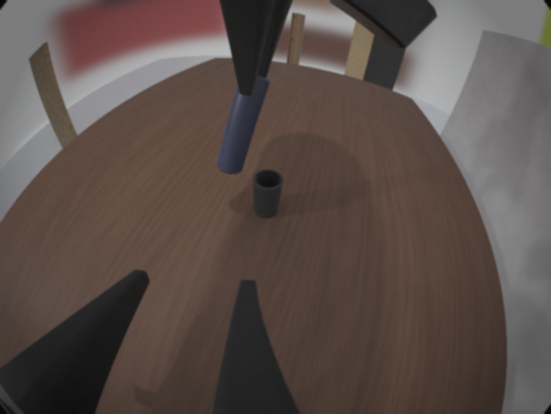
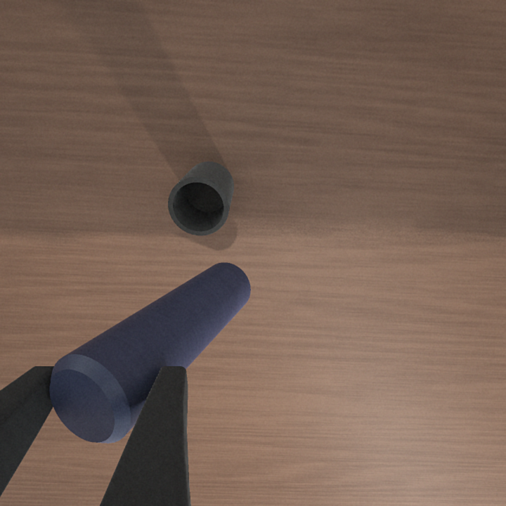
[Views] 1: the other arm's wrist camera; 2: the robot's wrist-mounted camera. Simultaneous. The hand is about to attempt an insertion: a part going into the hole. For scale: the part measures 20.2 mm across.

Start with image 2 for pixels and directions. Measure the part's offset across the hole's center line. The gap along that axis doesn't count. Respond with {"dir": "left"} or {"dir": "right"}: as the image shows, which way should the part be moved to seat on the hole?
{"dir": "left"}
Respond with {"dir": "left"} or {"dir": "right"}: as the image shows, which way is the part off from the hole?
{"dir": "right"}
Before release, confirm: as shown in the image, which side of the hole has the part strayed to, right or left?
Right
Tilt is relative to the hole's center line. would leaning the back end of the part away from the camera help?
yes
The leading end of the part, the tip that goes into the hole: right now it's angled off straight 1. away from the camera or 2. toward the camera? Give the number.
1
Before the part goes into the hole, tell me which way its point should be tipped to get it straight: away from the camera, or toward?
Toward
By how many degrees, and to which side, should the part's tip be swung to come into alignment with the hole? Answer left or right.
22 degrees, left
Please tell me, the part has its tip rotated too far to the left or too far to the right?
Too far to the right.
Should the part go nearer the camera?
Yes
